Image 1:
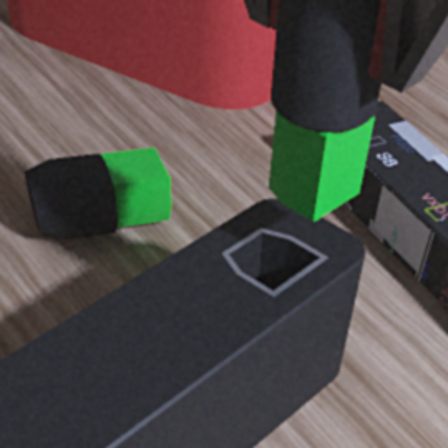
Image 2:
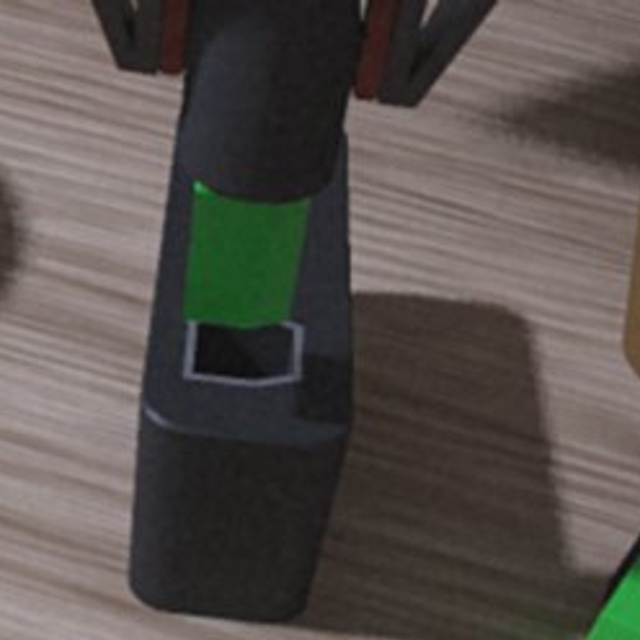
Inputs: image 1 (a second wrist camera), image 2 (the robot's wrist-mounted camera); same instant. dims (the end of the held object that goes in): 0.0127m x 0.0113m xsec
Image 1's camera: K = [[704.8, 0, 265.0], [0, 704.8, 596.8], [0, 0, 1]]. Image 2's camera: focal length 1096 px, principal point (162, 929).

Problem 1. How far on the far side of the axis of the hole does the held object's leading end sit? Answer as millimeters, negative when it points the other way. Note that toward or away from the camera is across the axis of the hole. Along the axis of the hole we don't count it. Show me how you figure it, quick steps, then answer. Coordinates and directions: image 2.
Image 2: tip at (237, 292), hole at (244, 346)
Image 1: tip at (310, 193), hole at (271, 258)
Let g be the gap along the axis, d the offset away from image 2's camera, and s the offset to the right in image 2
s ≈ -1.7 mm
In image 2 it looks 5.0 mm out along the axis: 0.85 g + 0.52 d = 5.0
In image 1 it looks 10.5 mm out along the axis: 0.83 g - 0.44 d + 0.35 s = 10.5
Solving: g = 9.9 mm, d = -6.6 mm
=> -6.6

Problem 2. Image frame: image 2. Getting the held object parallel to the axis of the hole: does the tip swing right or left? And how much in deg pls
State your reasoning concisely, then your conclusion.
Tip at (237, 292)
20 mm back along its center line: (267, 83)
If it were straight, that would be at (266, 80)
The difference has a component of 0.7 px right
At about 10.62 px/mm, that's 0.7 / 10.62 = 0.1 mm
Its upper end leans asin(0.1 / 20) = 0° that way
=> 0 degrees
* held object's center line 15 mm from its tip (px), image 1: (324, 94)
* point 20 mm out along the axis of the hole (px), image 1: (282, 140)
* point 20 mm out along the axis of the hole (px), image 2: (272, 164)
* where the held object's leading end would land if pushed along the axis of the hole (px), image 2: (225, 377)
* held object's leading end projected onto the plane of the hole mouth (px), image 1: (302, 248)

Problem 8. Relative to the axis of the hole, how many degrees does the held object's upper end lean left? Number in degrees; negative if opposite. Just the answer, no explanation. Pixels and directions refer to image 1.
-1
